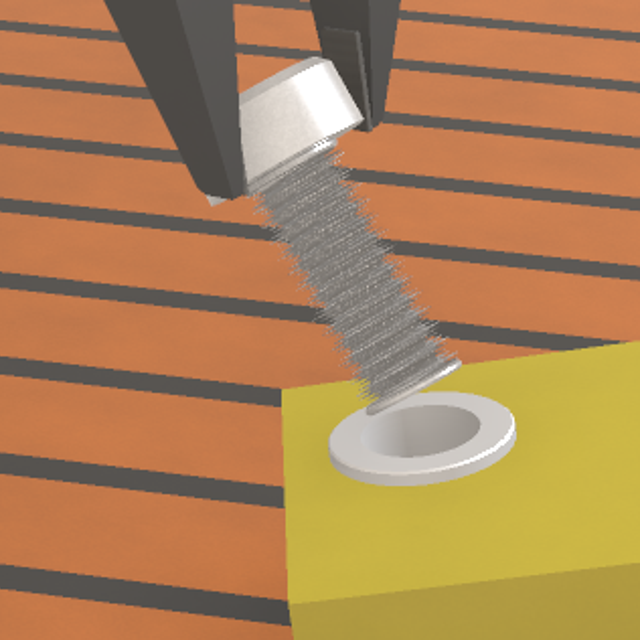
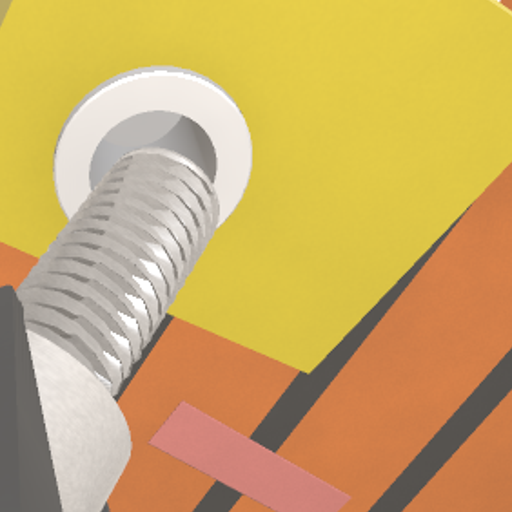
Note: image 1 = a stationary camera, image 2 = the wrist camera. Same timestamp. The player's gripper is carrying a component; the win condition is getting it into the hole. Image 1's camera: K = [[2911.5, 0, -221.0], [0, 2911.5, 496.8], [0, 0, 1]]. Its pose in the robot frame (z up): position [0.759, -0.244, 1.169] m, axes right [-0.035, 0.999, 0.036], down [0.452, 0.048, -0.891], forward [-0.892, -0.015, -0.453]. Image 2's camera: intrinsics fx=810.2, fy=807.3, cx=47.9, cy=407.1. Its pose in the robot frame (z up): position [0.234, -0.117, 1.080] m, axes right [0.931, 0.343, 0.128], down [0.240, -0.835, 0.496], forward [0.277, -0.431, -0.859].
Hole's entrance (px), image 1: (420, 430)
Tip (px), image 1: (415, 391)
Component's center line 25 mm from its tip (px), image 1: (347, 270)
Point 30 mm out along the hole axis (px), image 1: (400, 278)
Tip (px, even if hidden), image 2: (163, 198)
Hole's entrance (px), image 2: (152, 172)
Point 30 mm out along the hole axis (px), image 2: (176, 271)
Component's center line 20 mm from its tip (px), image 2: (110, 276)
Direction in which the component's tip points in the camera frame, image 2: [0.46, -0.71, 0.53]
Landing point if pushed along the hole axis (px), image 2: (157, 174)
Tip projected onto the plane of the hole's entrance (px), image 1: (421, 432)
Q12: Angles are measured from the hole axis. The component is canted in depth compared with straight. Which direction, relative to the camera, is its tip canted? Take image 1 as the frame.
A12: Toward the camera
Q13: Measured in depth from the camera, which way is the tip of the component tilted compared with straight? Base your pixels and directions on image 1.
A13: Toward the camera
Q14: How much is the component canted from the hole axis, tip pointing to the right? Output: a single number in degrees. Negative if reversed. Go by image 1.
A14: +21
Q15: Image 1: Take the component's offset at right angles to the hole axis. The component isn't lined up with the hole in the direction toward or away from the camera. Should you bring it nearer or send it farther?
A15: Farther
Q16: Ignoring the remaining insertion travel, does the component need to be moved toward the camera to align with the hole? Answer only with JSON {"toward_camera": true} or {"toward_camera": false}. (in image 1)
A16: {"toward_camera": false}
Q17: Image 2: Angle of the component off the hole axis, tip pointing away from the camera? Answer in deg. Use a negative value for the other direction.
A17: -1
